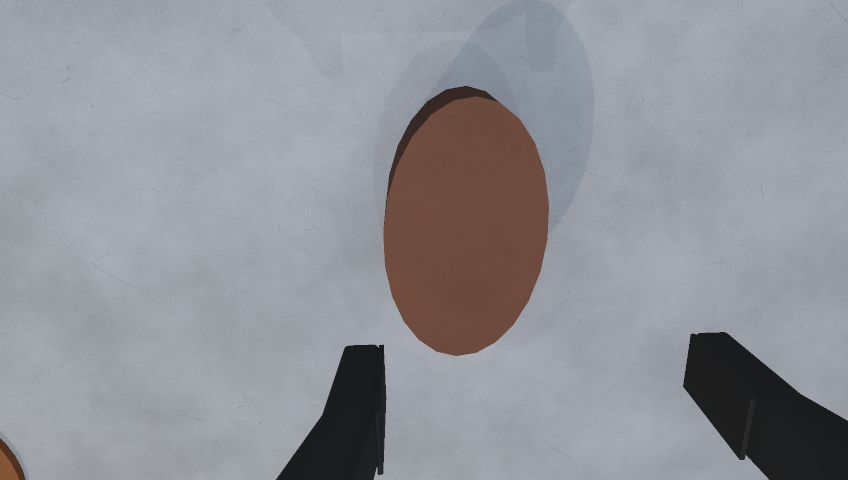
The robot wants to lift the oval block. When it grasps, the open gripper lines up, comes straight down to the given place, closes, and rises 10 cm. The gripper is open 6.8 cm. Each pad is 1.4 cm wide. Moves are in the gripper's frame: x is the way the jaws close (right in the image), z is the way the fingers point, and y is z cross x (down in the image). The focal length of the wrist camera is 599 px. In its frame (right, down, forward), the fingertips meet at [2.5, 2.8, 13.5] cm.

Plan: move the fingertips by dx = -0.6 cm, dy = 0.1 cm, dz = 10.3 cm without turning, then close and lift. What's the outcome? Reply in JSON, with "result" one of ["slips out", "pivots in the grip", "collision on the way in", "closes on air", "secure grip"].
{"result": "secure grip"}

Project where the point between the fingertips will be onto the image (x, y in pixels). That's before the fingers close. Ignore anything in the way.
[463, 225]
